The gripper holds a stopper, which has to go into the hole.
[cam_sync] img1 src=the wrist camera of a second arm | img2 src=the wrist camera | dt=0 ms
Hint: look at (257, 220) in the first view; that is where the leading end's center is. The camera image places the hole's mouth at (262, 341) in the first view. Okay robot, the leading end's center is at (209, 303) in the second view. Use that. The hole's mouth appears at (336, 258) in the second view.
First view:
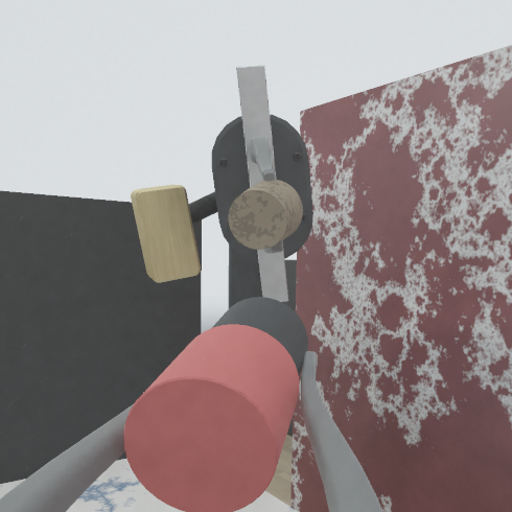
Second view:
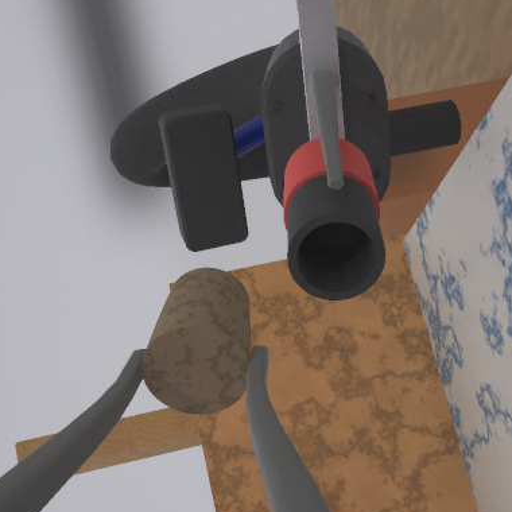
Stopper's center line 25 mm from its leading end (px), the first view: (271, 211)
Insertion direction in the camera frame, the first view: [-0.08, 0.30, -0.95]
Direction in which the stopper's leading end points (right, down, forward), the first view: [-0.08, 0.30, -0.95]
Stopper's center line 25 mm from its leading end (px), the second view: (198, 361)
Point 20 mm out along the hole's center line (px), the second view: (340, 293)
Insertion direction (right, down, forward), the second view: [0.00, -0.52, 0.85]
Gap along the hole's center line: 28.9 mm
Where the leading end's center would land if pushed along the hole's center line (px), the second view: (219, 250)
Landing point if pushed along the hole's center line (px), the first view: (236, 234)

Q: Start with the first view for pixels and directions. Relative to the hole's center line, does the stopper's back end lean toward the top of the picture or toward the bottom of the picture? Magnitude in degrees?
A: 0.0 degrees

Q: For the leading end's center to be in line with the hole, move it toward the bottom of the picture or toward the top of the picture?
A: Down

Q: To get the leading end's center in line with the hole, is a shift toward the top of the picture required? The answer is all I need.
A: No
